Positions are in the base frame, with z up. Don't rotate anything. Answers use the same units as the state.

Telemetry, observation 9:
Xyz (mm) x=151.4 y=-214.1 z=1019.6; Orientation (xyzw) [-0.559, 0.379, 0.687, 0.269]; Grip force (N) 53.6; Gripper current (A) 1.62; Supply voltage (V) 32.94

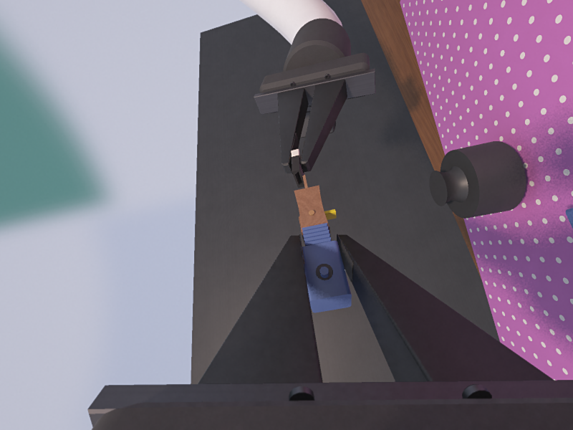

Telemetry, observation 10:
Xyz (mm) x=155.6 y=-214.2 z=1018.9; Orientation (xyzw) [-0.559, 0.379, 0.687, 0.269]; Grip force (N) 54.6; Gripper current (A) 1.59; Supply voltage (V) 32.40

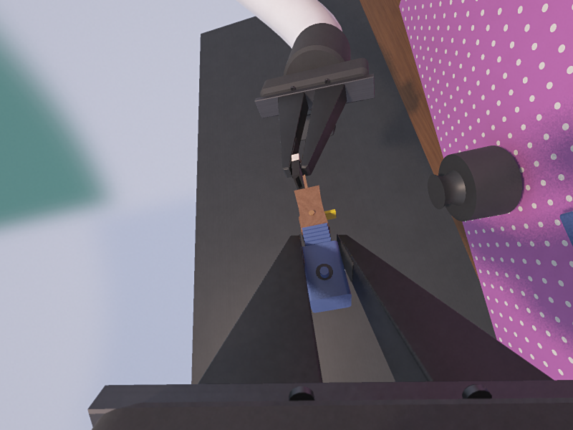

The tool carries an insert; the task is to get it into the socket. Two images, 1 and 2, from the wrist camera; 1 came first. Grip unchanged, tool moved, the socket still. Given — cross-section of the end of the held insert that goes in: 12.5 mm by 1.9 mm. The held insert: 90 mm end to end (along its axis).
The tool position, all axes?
x=155.6 y=-214.2 z=1018.9

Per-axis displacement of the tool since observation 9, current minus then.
x=4.2 y=-0.1 z=-0.7

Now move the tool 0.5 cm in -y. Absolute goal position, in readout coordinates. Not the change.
x=155.6 y=-219.2 z=1018.9

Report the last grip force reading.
54.6 N
